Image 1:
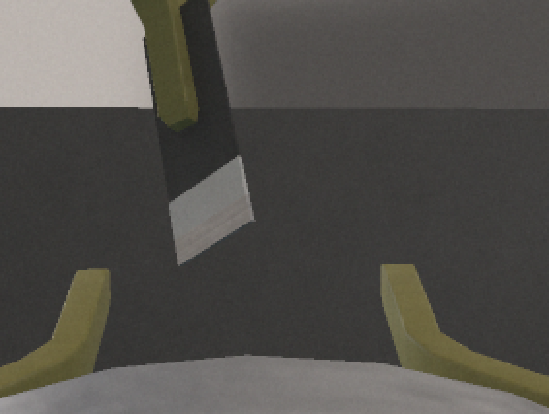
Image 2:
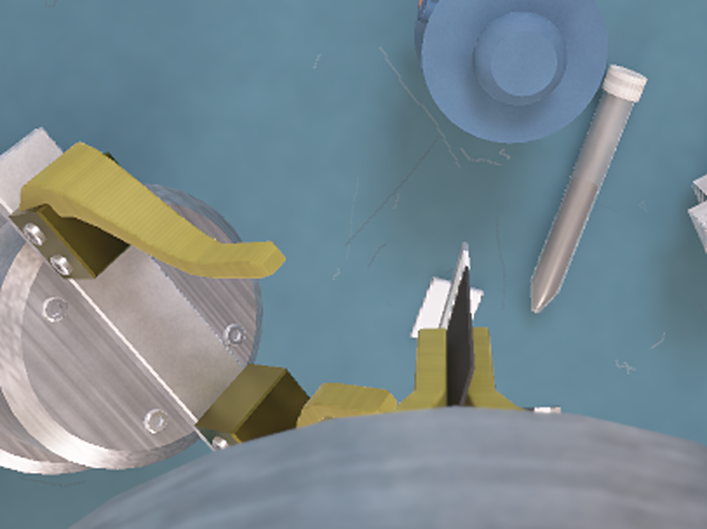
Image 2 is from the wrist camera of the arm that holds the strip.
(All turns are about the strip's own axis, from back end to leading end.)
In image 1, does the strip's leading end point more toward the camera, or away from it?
toward
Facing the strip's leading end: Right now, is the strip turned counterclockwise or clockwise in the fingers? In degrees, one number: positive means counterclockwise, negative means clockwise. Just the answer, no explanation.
16
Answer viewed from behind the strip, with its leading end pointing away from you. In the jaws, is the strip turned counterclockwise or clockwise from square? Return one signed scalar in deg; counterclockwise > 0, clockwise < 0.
-16
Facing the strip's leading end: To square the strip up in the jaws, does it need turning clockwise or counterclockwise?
clockwise
